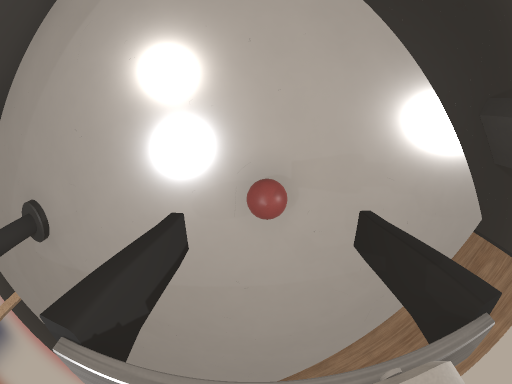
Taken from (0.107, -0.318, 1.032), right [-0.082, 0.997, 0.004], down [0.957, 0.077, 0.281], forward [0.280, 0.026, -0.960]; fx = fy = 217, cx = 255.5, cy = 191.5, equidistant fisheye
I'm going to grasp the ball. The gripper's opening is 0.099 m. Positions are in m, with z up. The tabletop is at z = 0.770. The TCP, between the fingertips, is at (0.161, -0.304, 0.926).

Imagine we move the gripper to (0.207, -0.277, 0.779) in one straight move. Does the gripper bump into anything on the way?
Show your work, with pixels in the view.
Path of the gripper's tip: (274, 233) to (281, 213)
Height above the table: 0.156 m to 0.009 m
Nothing is in the way.
Answer: No.

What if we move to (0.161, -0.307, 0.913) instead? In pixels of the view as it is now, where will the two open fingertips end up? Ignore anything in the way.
(186, 222) and (343, 220)

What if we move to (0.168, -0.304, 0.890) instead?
(199, 218) and (333, 216)
